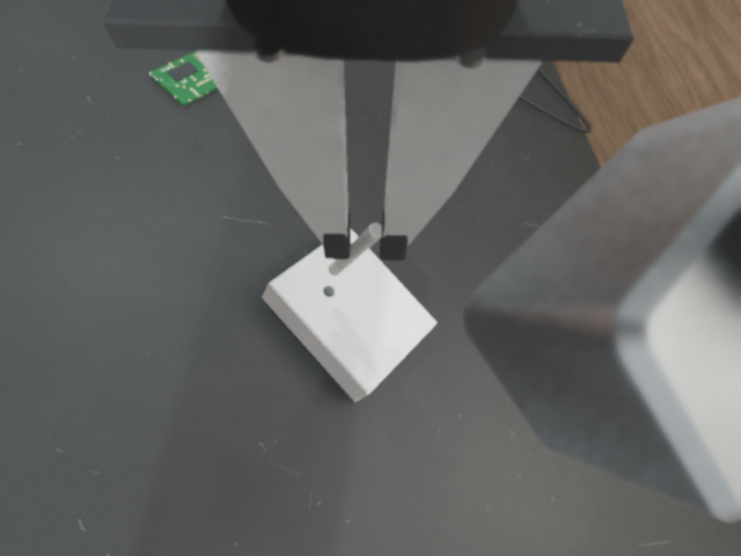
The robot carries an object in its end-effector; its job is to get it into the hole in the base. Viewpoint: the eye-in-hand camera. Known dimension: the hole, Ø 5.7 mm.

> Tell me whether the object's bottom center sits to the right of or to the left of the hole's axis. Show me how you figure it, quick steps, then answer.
Bottom at (334, 269), hole at (328, 291)
Gap along the axis ≈ 21.7 mm
Pushed straight in, it lands at (319, 290)
Its miss has a component of 9.7 px to the left
Scale that way ≈ 2.17 px/mm
Offset = 9.7 / 2.17 = 4.5 mm
So: Left
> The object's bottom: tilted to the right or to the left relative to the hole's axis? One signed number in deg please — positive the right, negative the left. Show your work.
Bottom at (334, 269)
30 mm back along its center line: (362, 244)
If it were straight, that would be at (359, 234)
The difference has a component of 2.5 px to the right
At about 2.68 px/mm, that's 2.5 / 2.68 = 0.9 mm
Its upper end leans asin(0.9 / 30) = 2° that way, so its bottom points to the left
So: -2
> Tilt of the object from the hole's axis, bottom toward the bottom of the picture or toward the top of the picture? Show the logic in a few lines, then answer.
Bottom at (334, 269)
30 mm back along its center line: (362, 244)
If it were straight, that would be at (359, 234)
The difference has a component of 9.2 px toward the bottom of the picture
At about 2.41 px/mm, that's 9.2 / 2.41 = 3.8 mm
Its upper end leans asin(3.8 / 30) = 7° that way, so its bottom points toward the top of the picture
So: Up
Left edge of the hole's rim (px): (322, 290)
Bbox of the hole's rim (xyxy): [323, 285, 334, 297]
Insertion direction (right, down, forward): [-0.37, 0.41, 0.83]
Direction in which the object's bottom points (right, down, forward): [-0.40, 0.29, 0.87]
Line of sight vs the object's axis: 27°
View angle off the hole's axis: 29°
